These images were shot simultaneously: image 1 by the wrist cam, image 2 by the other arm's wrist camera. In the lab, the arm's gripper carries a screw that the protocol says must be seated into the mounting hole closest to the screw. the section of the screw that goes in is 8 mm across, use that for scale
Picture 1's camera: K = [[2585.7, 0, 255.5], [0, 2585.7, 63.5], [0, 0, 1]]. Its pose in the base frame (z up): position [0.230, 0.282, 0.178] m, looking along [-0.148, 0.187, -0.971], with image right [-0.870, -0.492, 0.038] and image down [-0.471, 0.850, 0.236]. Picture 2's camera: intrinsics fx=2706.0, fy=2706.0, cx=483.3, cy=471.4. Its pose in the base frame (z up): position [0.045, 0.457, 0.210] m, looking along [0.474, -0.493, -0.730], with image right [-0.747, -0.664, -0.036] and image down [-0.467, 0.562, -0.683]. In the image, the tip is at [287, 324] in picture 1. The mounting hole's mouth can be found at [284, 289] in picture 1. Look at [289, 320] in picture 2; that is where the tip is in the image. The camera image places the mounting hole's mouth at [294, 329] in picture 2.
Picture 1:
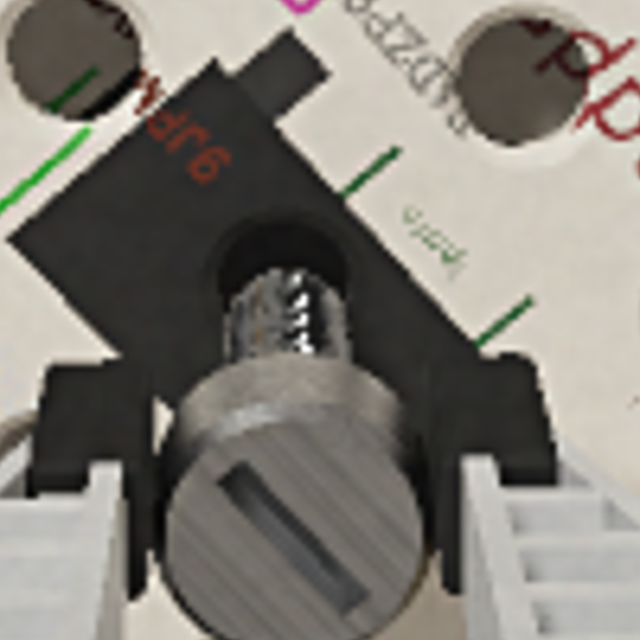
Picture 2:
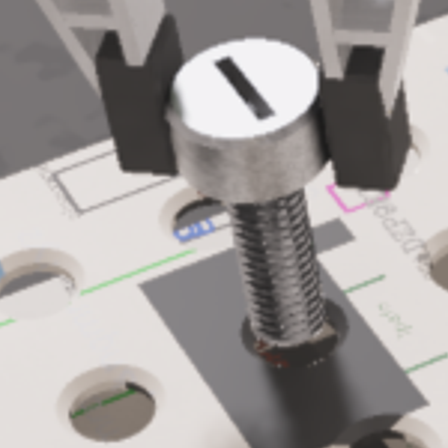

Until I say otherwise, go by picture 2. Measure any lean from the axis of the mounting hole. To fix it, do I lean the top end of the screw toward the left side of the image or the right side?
Right side

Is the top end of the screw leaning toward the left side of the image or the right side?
Left side
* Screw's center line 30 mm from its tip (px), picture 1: [293, 533]
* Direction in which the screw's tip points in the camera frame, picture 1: [0.00, -0.27, 0.96]
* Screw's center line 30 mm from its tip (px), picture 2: [245, 93]
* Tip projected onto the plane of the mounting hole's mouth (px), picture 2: [291, 339]
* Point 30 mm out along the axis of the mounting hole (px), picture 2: [266, 99]

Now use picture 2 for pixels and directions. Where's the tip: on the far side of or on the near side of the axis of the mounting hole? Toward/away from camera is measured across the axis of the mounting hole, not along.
Near side

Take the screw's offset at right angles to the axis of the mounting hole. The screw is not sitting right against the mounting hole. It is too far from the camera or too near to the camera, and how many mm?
Too near to the camera, by 1.4 mm.

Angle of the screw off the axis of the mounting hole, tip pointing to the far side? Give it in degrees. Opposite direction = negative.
1
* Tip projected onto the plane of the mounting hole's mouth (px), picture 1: [285, 311]

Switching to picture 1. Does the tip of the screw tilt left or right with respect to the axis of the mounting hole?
Right

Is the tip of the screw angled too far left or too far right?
Too far right
